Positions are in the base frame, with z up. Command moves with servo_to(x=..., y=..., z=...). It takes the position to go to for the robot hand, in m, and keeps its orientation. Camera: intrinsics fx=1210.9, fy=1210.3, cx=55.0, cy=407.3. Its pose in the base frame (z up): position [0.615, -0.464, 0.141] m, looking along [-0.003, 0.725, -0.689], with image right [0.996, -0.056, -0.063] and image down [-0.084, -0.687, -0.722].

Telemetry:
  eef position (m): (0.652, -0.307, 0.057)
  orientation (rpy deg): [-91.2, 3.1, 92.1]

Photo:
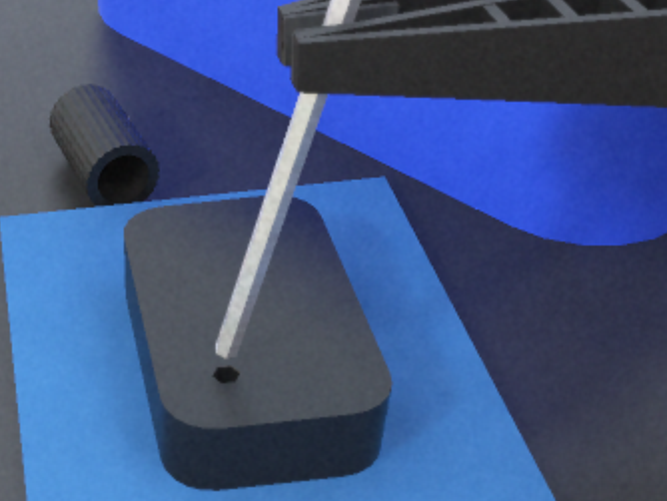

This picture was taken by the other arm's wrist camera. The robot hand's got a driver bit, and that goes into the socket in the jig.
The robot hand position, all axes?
(0.652, -0.307, 0.057)
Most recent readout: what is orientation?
[-91.2, 3.1, 92.1]
